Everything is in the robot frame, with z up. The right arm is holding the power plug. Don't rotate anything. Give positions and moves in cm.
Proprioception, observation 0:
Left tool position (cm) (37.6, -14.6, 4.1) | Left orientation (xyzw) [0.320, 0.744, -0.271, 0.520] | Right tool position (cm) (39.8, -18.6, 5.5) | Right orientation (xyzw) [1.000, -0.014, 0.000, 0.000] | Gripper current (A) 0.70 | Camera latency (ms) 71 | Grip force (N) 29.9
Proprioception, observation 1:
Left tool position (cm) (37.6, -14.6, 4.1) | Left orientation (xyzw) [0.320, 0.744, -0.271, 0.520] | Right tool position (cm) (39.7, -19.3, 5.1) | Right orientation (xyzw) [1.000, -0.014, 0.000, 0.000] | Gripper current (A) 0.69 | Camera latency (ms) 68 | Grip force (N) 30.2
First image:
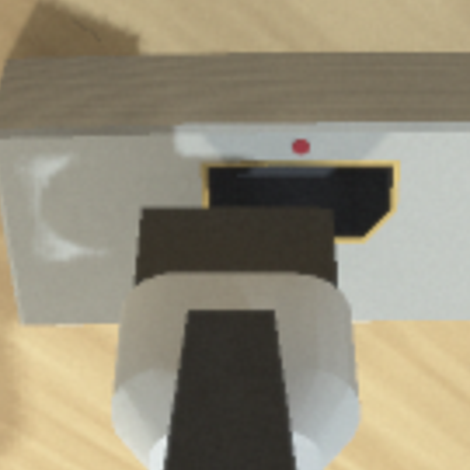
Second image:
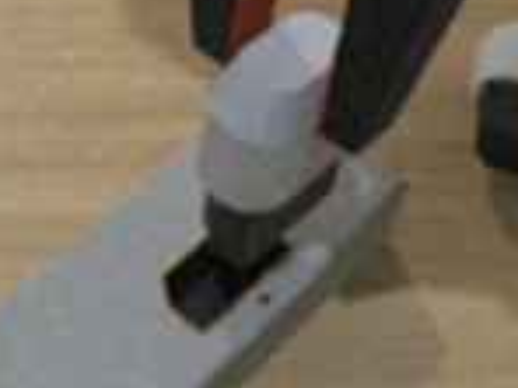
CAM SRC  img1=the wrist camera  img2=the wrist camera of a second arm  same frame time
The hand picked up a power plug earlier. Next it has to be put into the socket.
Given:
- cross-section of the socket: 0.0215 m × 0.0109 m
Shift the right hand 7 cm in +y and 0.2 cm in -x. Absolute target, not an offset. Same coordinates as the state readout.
(39.5, -12.3, 5.1)
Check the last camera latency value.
68 ms
